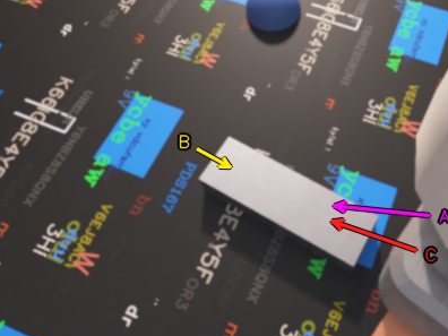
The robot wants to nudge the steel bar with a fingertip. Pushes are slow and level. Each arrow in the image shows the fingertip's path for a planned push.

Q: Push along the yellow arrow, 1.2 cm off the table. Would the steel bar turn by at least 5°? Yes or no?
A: No
